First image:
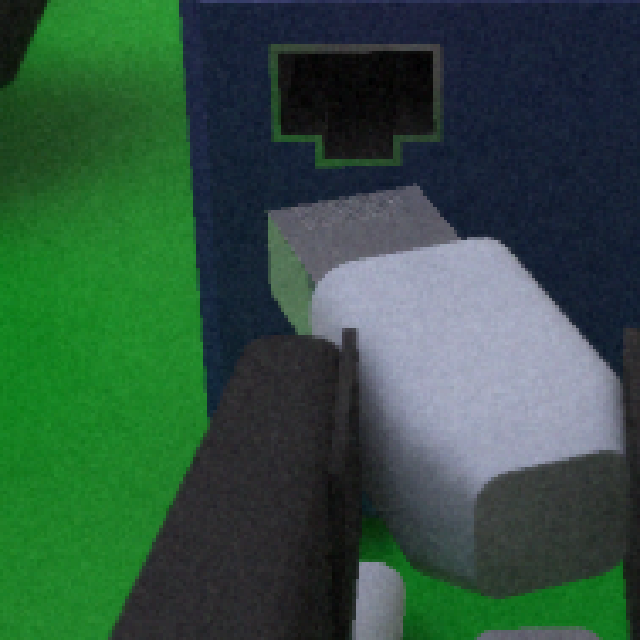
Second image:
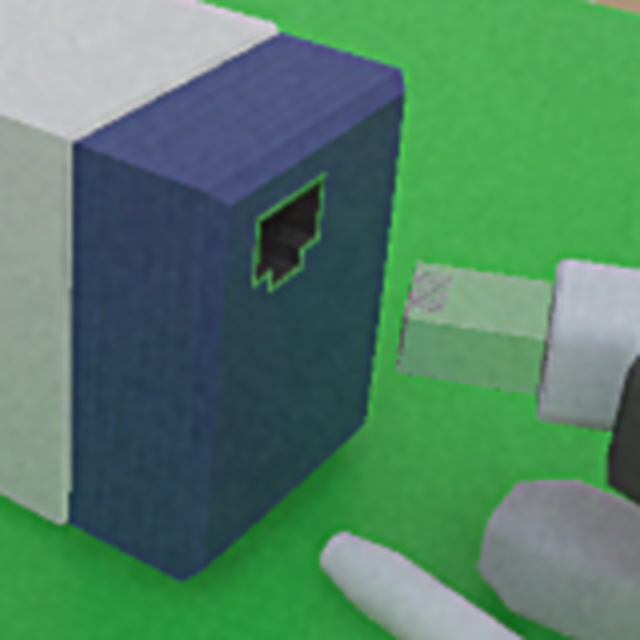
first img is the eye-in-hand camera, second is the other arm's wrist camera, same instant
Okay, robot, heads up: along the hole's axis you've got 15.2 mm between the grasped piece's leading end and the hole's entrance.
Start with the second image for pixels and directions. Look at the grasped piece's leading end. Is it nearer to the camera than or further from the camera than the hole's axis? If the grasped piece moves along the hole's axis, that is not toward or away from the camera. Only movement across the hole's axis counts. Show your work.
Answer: The second image: leading end at (405, 315), hole at (289, 229)
The first image: leading end at (342, 236), hole at (356, 93)
Let g be the gap along the axis, d the offset away from the second image's camera, and s the offset downward in the second image
s ≈ 4.1 mm
In the second image it looks 14.6 mm out along the axis: 0.9 g + 0.44 d - 0.01 s = 14.6
In the first image it looks 0.3 mm across the axis (right is positive): 0.9 d - 0.43 s = 0.3
Solving: g = 15.1 mm, d = 2.3 mm
Answer: further

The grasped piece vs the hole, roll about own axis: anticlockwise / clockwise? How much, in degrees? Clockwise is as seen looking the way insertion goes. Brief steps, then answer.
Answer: Across its leading end, its midline runs from (401, 351) to (410, 279)
Matched to the hole, that would run from (401, 351) to (410, 279)
So it's rolled about 0°
Answer: 0 degrees

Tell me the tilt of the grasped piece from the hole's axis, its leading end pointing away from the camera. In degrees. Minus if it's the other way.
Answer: -18

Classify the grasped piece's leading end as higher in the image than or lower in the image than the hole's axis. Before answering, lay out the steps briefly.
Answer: Leading end at (405, 315), hole at (289, 229)
Gap along the axis ≈ 15.2 mm
Pushed straight in, it lands at (283, 268)
Its miss has a component of 38.1 px toward the bottom of the picture
Scale that way ≈ 9.32 px/mm
Offset = 38.1 / 9.32 = 4.1 mm
Answer: lower

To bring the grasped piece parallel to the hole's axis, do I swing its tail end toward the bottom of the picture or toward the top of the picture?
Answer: down

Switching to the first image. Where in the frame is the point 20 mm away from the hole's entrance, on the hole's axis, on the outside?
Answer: (342, 211)

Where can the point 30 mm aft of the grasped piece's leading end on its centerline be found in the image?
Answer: (492, 442)

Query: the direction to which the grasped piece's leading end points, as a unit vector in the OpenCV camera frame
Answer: [-0.37, -0.41, 0.83]

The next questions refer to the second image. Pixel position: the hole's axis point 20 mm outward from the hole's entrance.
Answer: (454, 291)

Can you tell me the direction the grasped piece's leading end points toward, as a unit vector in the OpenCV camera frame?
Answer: [-0.95, -0.15, 0.29]

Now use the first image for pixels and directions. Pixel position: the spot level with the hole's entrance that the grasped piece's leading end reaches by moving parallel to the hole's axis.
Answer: (353, 146)

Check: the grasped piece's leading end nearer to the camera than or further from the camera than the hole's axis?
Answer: further

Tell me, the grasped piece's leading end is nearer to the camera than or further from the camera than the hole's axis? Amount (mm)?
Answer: further, 4.7 mm
